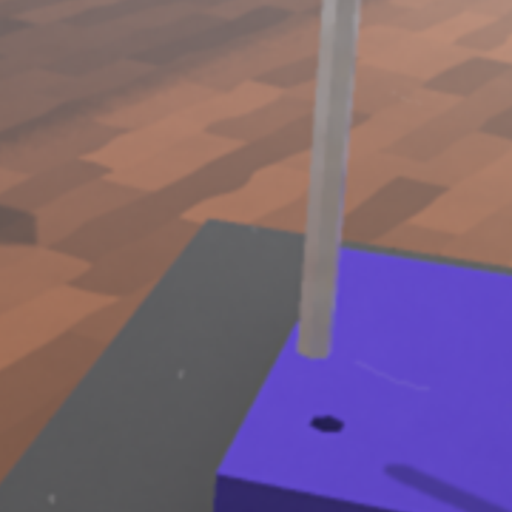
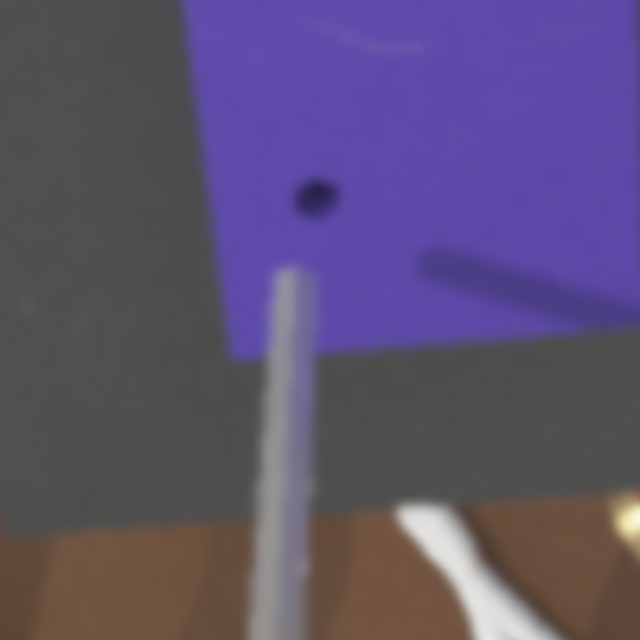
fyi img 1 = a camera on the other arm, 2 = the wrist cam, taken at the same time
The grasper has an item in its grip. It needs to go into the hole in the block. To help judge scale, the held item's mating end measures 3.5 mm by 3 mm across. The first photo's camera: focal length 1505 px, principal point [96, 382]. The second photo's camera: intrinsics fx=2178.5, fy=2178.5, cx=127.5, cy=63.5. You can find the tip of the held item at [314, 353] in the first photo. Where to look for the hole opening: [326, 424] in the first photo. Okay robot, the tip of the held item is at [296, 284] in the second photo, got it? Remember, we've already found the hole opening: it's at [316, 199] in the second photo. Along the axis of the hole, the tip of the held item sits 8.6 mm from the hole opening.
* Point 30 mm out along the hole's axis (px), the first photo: [363, 145]
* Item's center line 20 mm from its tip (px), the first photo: [329, 160]
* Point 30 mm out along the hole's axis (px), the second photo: [329, 445]
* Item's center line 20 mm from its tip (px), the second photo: [287, 450]
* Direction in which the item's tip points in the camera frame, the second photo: [0.10, -0.46, 0.88]
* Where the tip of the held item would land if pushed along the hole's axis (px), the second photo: [294, 222]
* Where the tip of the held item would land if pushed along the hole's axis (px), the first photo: [304, 428]
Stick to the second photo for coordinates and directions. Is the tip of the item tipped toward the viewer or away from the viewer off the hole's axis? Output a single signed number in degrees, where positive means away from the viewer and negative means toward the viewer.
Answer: 1
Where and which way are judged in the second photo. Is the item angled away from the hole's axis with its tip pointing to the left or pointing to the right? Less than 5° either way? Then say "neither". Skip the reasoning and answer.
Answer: neither
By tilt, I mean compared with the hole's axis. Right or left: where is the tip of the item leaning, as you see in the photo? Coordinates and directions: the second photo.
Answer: right
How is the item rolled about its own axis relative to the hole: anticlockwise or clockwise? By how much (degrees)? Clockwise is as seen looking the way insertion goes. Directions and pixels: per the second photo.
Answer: Unclear from this view: probably between 16° clockwise and 22° anticlockwise. I'd look again from closer, or from another side.
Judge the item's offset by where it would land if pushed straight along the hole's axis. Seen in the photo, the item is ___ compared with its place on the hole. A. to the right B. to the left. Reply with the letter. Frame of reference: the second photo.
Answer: B
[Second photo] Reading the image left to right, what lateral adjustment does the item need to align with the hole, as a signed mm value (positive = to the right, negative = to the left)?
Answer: +1.8 mm
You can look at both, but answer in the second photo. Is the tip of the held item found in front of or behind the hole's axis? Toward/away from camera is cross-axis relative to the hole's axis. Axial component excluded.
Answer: Behind
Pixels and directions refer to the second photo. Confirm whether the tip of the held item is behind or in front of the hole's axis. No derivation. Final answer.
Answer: Behind
